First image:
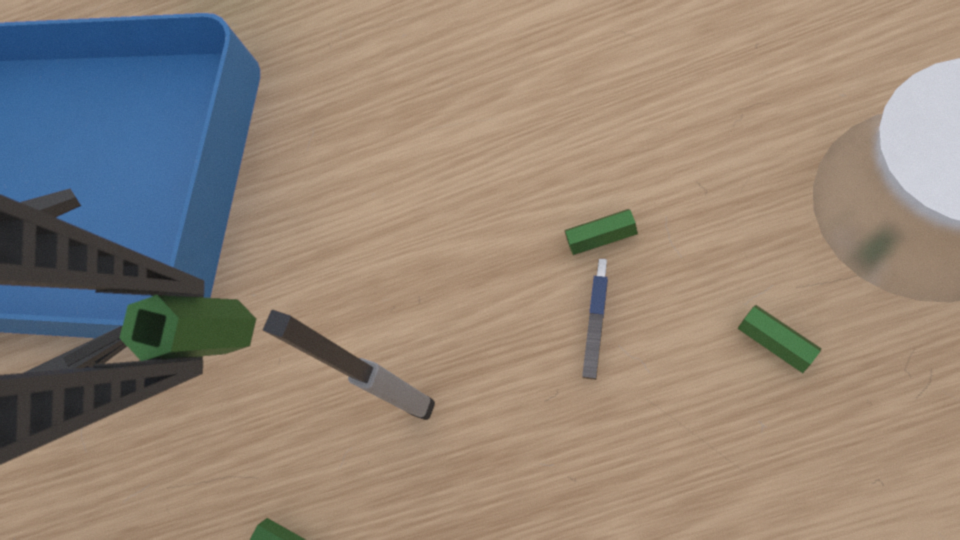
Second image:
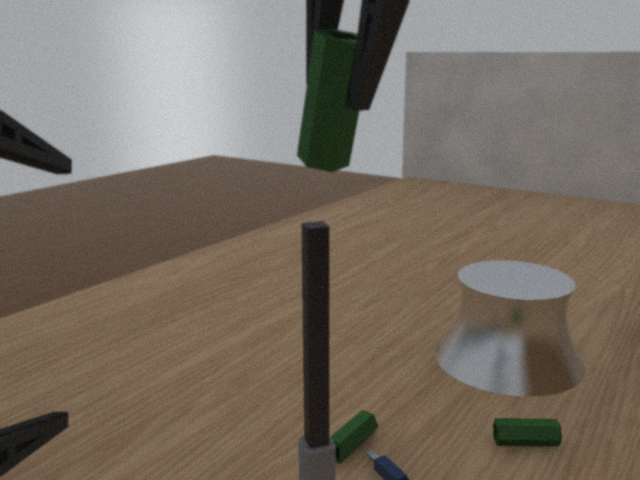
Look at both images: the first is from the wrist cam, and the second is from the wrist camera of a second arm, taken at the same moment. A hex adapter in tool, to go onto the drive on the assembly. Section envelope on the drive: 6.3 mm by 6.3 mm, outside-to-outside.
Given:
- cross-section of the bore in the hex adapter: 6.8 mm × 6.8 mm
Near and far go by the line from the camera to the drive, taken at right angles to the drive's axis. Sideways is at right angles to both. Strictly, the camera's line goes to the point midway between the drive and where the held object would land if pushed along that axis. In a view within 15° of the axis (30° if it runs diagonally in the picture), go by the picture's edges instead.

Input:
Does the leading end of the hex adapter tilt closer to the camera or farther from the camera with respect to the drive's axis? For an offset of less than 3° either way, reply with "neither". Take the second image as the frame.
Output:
farther

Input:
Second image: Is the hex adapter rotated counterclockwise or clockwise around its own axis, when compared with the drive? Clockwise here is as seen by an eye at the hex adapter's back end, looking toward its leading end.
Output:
counterclockwise

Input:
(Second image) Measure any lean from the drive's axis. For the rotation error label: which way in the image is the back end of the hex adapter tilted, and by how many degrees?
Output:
Right, 9°

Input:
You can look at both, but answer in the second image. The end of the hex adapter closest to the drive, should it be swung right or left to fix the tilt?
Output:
It should be swung right.

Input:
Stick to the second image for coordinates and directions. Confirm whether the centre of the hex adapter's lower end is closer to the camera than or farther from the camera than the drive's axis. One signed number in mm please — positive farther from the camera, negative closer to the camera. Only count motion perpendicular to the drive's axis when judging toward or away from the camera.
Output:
-5.8

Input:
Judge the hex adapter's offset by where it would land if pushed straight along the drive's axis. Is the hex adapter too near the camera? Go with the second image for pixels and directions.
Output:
Yes

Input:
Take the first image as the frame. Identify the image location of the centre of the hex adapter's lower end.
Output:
[232, 326]

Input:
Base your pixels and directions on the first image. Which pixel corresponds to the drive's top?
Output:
[276, 323]

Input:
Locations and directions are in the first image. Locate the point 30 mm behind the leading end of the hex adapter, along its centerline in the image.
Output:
[154, 328]

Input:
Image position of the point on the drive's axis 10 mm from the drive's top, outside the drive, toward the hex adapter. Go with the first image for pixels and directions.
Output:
[259, 312]

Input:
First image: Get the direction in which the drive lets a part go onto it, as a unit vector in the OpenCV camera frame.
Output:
[0.19, 0.33, 0.93]

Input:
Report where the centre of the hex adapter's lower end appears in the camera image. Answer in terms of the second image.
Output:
[322, 161]

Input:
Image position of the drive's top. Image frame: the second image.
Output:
[315, 224]

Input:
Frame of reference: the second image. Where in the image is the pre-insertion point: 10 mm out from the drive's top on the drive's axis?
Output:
[315, 189]

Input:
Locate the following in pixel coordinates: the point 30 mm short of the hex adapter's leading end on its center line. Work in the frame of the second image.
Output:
[342, 43]

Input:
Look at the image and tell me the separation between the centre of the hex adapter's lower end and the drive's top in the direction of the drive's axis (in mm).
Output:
18.4 mm

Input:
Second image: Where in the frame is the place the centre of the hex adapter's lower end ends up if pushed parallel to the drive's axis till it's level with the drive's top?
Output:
[322, 230]

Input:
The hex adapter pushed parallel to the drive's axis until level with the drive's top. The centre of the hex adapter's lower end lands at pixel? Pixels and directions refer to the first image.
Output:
[267, 344]
